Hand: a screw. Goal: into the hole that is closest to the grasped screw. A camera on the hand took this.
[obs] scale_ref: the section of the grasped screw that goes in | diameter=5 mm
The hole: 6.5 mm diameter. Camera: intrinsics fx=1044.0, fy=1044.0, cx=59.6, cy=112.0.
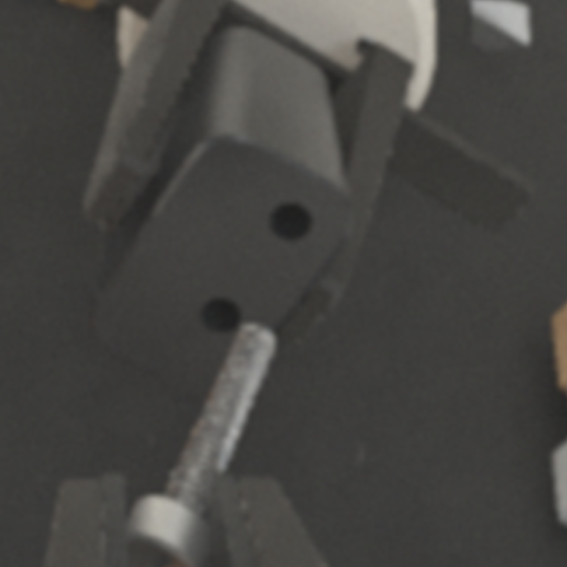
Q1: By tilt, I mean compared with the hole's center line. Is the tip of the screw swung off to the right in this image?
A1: Yes.
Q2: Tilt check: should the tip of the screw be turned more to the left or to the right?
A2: left
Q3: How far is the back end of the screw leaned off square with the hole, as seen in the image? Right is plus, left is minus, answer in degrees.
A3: -19°
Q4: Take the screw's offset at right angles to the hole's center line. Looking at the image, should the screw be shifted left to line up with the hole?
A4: No
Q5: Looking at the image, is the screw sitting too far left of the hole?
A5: Yes
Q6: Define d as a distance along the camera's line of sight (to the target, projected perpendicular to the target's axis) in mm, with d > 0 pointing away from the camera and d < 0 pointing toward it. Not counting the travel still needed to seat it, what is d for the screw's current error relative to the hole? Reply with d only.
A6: 2.0
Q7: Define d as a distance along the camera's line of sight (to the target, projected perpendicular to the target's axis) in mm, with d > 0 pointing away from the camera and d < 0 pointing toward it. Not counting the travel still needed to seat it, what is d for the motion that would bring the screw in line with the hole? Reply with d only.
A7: -2.0
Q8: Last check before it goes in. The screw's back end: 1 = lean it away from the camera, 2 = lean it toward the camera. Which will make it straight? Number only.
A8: 2
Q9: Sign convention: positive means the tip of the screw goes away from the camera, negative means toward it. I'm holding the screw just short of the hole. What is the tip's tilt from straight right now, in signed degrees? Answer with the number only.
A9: -13
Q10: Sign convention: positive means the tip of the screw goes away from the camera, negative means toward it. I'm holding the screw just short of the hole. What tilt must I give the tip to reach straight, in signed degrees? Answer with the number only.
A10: 13
